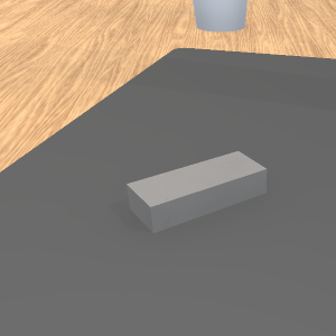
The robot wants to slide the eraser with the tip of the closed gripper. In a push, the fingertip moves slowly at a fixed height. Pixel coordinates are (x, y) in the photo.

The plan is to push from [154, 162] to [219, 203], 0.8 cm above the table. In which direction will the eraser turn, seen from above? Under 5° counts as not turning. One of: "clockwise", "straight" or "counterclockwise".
counterclockwise
